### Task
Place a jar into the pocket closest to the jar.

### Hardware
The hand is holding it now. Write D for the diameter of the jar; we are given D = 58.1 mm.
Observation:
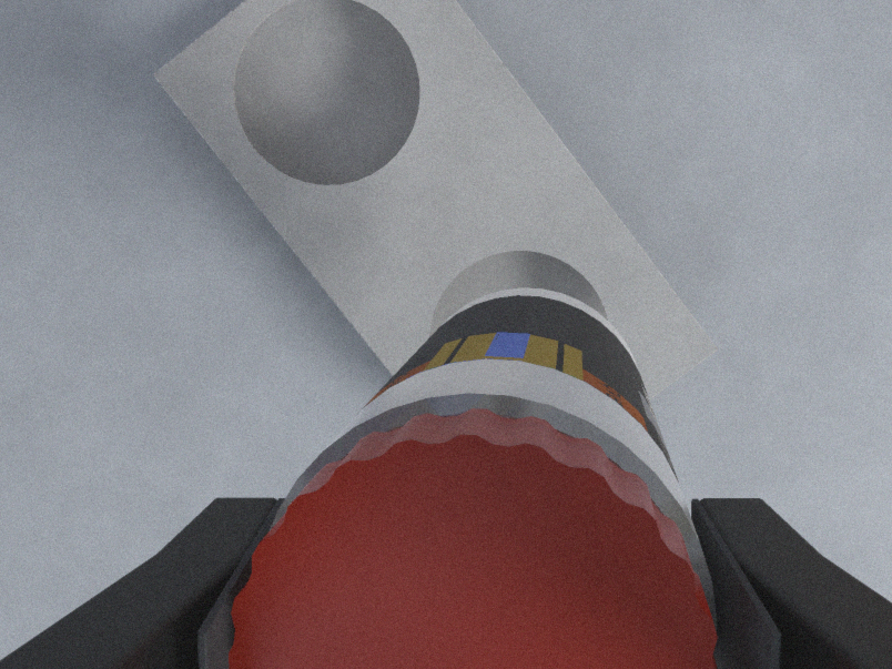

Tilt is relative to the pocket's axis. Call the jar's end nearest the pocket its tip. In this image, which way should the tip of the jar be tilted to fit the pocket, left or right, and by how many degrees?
Left, 6 degrees
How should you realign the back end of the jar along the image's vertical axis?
Tilt it down
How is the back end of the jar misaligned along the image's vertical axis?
Tilted up
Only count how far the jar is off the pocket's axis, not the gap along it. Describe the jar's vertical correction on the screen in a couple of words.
Move it up
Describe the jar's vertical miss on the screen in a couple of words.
Too far down
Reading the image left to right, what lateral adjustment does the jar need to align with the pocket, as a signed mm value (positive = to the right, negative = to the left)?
+1 mm
